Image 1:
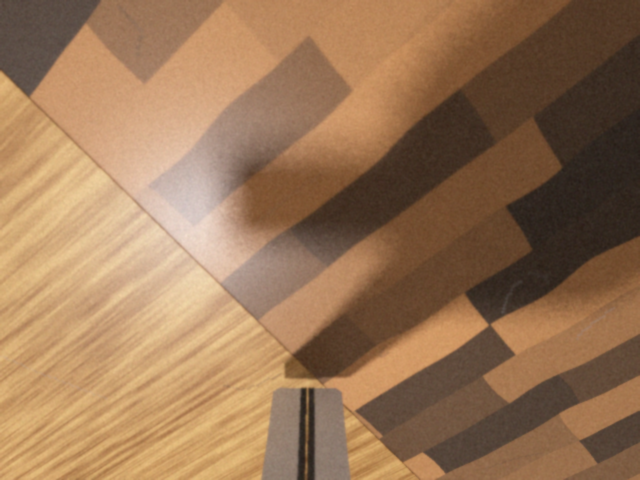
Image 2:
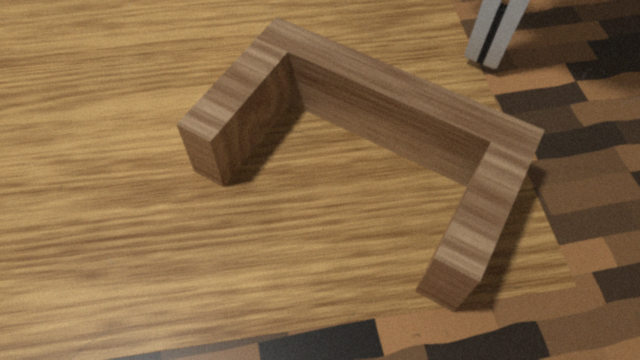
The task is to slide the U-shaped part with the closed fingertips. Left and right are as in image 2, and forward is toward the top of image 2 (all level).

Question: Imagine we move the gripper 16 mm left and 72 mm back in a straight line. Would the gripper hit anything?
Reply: Yes
